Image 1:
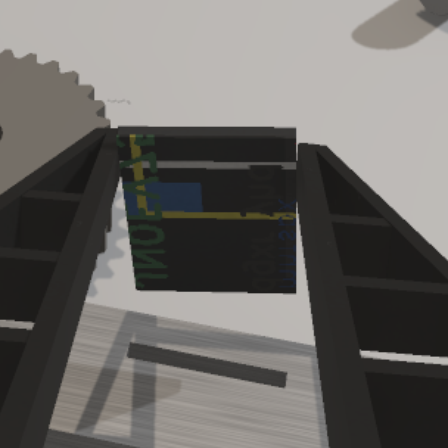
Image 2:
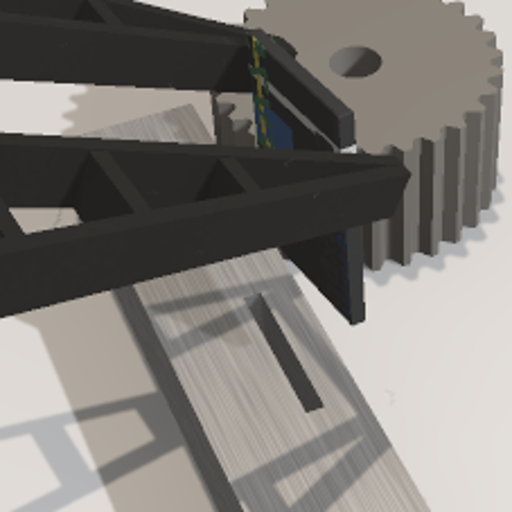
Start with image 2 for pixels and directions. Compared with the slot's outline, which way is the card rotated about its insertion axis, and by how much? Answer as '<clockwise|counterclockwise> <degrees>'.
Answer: counterclockwise 7
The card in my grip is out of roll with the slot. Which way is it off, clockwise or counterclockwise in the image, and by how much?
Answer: Counterclockwise, by 7°.
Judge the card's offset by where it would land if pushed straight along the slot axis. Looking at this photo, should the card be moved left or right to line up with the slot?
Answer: It should be moved left.
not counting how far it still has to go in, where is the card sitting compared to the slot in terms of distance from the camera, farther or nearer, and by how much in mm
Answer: farther, 1.9 mm
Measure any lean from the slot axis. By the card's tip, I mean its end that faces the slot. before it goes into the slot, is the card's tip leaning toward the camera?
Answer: yes
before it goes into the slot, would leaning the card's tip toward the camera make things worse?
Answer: yes
